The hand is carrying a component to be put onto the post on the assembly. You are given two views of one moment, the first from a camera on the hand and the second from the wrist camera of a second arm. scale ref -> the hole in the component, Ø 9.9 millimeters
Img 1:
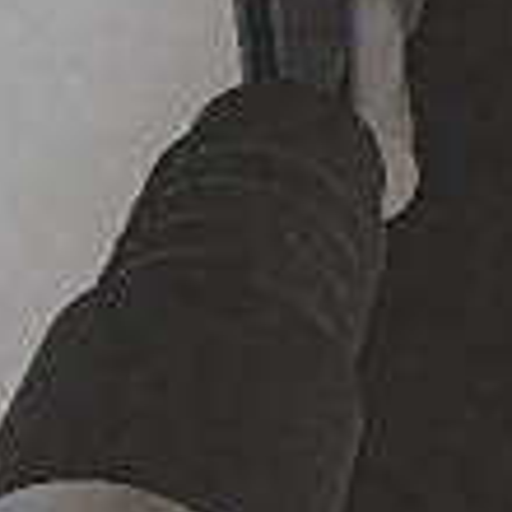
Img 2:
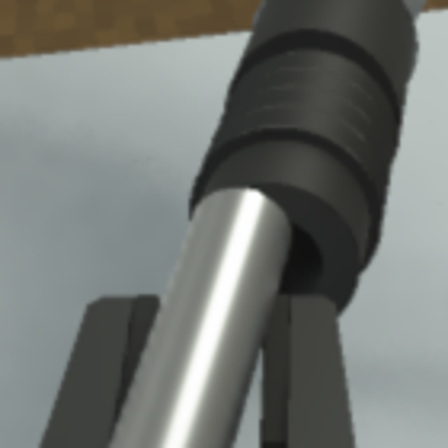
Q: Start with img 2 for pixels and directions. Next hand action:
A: Tilt the component's tail end 11 deg nearer to the camera, pivoting on its leading end. Shift the component 3.6 mm to the left and 6.1 mm nearer to the camera. Then slide it straight on.
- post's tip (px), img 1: (362, 177)
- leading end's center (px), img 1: (284, 169)
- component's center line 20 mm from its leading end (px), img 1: (234, 300)
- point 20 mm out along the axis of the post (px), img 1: (370, 302)
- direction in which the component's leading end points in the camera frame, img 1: [0.17, -0.46, 0.87]
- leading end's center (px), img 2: (272, 263)
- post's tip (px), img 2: (241, 229)
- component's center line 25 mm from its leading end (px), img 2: (304, 150)
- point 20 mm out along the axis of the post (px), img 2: (281, 106)
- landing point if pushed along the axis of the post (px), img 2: (264, 289)
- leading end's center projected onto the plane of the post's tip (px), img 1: (284, 149)
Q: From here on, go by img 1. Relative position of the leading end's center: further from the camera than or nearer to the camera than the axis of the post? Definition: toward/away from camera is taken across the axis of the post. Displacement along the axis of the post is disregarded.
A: nearer
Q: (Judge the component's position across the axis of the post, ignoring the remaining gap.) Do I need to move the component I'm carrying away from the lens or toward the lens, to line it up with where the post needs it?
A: I need to move it away from the lens.
